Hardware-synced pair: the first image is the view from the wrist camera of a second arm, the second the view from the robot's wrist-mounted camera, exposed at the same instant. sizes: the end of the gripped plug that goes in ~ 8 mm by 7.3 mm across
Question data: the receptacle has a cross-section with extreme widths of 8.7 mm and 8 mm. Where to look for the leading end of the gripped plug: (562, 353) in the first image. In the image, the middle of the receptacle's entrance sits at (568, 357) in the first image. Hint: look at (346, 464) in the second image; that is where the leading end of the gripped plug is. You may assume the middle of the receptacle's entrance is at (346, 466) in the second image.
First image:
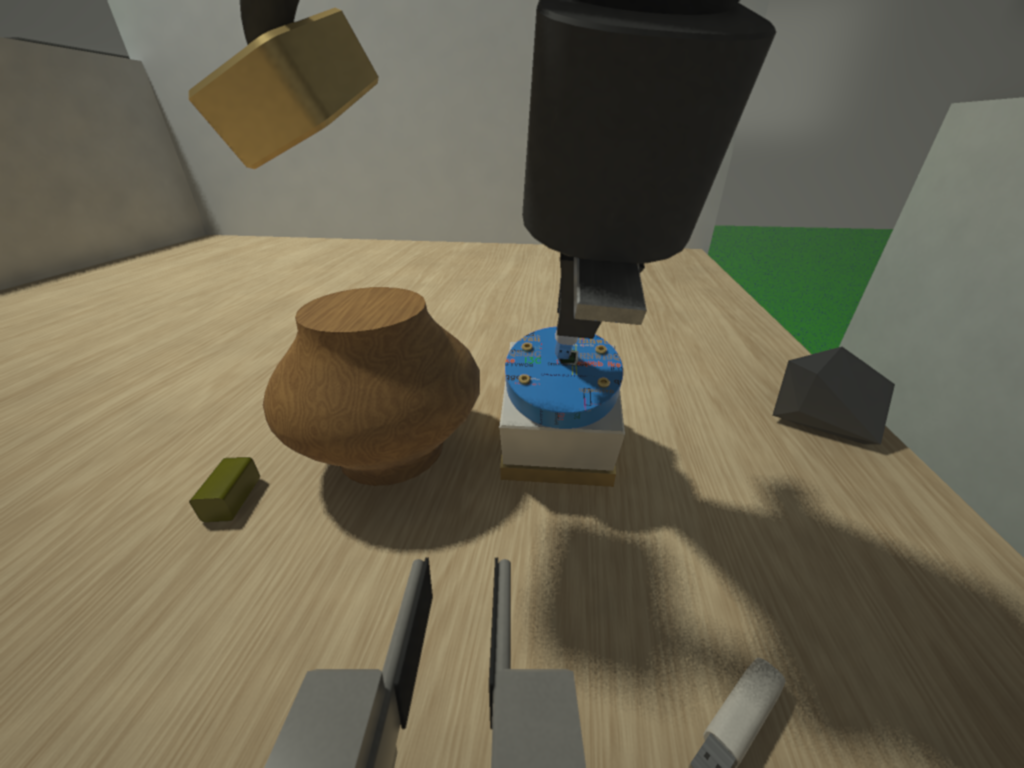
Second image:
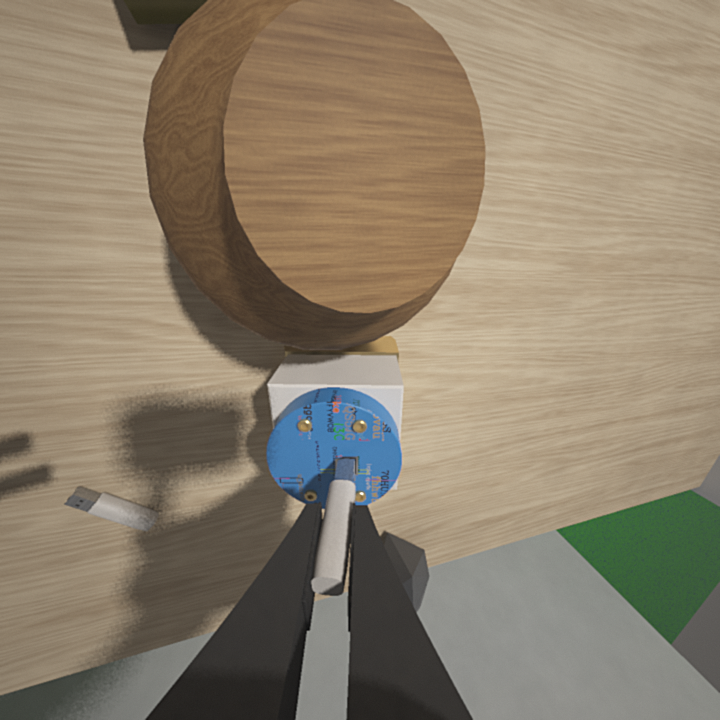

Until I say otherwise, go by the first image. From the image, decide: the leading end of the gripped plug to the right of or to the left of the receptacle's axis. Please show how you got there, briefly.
Tip at (562, 353), receptacle at (568, 357)
Gap along the axis ≈ 2.6 mm
Pushed straight in, it lands at (562, 357)
Its miss has a component of 5.7 px left
Scale that way ≈ 1.95 px/mm
Offset = 5.7 / 1.95 = 2.9 mm
Final answer: left
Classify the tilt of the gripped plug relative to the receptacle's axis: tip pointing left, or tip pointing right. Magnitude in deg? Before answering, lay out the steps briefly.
Tip at (562, 353)
10 mm back along its center line: (565, 340)
If it were straight, that would be at (564, 339)
The difference has a component of 1.8 px right
At about 2.04 px/mm, that's 1.8 / 2.04 = 0.9 mm
Its rear end leans asin(0.9 / 10) = 5° that way, so its tip points left
Final answer: left, 5°
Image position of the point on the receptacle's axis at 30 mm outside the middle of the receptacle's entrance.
(572, 312)
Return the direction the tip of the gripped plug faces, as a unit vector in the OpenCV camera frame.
[-0.05, 0.60, 0.80]
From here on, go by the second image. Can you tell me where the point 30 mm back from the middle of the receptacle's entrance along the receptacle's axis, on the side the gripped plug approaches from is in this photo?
(341, 527)
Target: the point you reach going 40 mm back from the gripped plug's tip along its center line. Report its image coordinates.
(331, 564)
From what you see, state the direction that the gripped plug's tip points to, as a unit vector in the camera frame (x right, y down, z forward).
[0.08, -0.46, 0.88]
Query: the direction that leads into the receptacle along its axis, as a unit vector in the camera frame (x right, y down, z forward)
[0.02, -0.38, 0.92]
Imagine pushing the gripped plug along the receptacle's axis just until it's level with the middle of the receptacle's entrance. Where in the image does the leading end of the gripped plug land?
(347, 460)
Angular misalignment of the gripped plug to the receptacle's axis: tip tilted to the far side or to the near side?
near side
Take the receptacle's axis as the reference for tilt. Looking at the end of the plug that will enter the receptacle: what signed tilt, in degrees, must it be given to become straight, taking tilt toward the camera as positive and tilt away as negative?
-5°
